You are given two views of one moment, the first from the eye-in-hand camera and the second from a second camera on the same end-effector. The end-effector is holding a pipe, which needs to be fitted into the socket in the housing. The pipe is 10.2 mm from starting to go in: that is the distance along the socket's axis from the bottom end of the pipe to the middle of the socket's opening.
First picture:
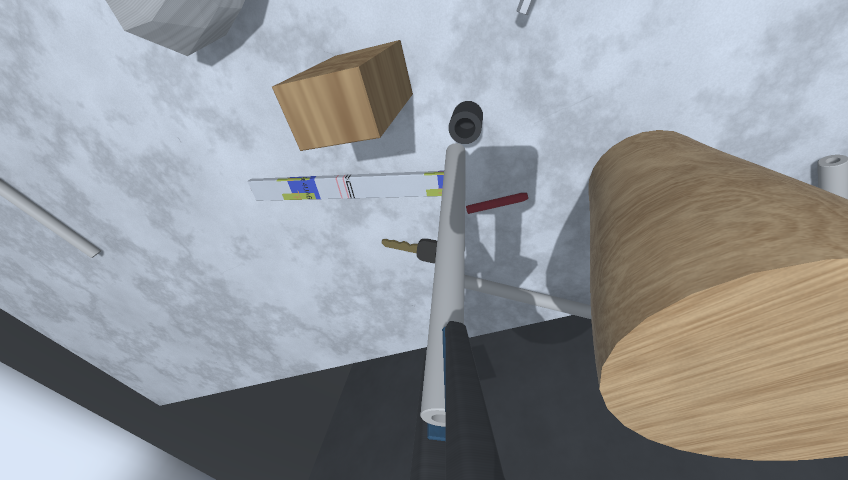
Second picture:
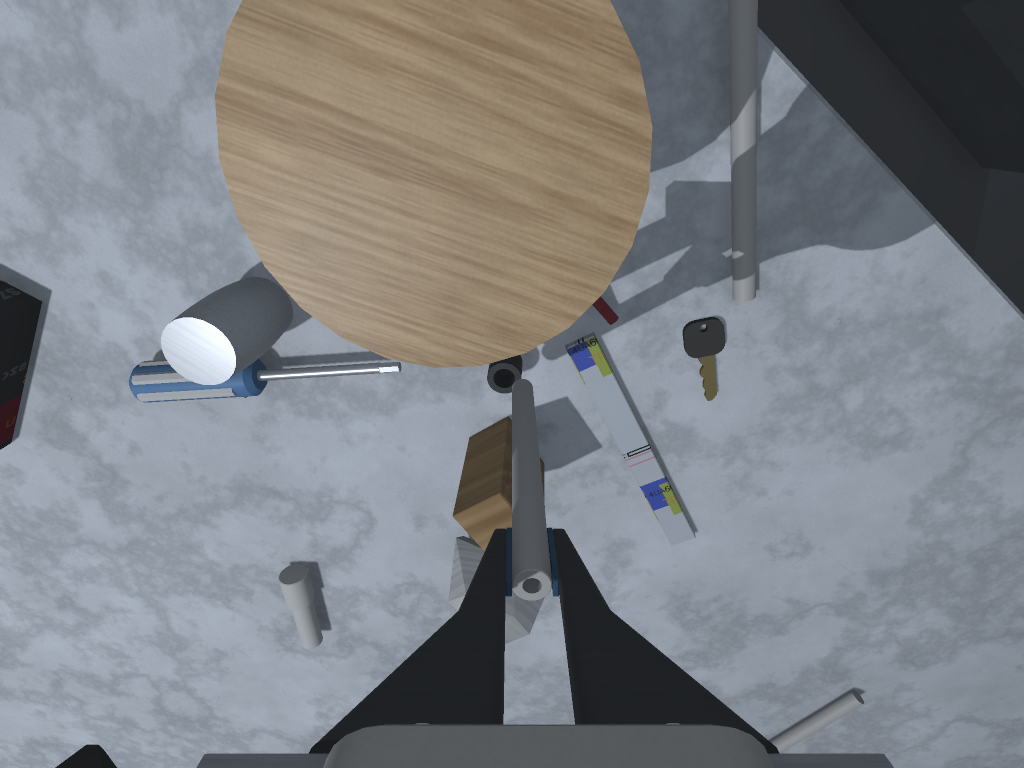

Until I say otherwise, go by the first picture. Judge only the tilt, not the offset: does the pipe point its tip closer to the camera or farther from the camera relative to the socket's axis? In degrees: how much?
Closer, 3.8°
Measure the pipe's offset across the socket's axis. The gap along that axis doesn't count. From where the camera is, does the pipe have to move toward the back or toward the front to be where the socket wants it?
front
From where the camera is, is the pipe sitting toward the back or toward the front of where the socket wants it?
back
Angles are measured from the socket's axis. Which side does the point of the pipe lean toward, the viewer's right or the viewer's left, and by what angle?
The viewer's left, 5.6°
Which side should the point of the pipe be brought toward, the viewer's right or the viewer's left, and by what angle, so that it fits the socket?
The viewer's right, 5.6°
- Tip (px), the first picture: (455, 152)
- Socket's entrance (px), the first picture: (464, 128)
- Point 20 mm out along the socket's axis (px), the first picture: (461, 143)
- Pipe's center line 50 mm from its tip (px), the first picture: (452, 215)
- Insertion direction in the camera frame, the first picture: [0.18, -0.60, 0.78]
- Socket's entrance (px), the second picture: (504, 378)
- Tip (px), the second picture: (522, 388)
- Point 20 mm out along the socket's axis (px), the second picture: (501, 399)
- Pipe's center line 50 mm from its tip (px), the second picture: (524, 439)
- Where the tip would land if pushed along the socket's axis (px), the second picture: (523, 378)
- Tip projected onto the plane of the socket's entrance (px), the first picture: (457, 144)
